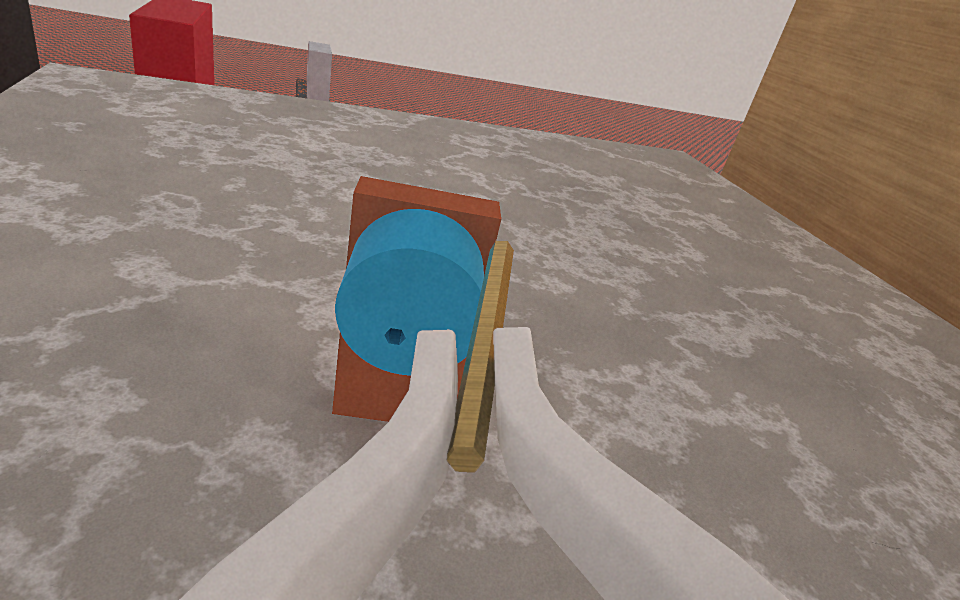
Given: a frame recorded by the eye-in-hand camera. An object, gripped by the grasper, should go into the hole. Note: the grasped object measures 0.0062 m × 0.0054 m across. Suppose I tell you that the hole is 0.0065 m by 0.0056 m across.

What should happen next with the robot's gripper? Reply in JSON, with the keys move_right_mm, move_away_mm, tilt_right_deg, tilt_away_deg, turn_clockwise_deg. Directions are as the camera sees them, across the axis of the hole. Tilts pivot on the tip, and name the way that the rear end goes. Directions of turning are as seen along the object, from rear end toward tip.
{"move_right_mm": -28.3, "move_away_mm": 33.6, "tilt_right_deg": 8, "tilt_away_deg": 0, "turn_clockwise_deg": 14}
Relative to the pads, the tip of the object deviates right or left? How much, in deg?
Right, 7°
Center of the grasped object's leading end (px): (502, 249)
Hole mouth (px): (395, 336)
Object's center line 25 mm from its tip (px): (493, 297)
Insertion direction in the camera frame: [-0.01, -0.53, 0.85]
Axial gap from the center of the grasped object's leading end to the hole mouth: 0.006 m
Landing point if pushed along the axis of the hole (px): (500, 239)
